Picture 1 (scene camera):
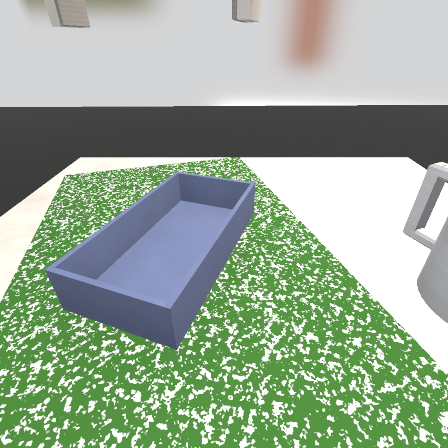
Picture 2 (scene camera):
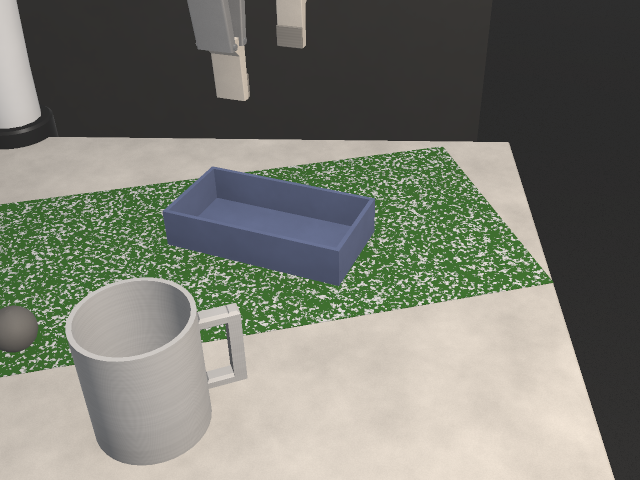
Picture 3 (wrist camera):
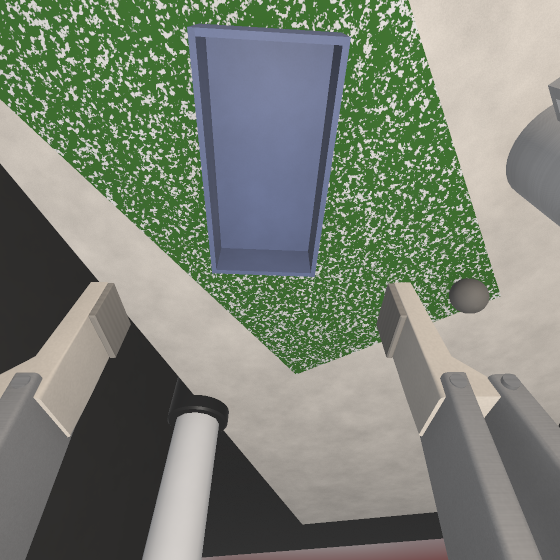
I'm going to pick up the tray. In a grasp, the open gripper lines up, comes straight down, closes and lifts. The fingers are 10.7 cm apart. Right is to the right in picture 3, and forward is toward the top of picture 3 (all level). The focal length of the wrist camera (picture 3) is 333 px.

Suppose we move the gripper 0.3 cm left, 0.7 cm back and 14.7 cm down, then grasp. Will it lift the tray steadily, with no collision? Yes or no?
Yes

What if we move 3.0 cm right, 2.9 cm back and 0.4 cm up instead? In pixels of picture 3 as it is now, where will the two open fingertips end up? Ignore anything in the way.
(204, 354) and (436, 354)
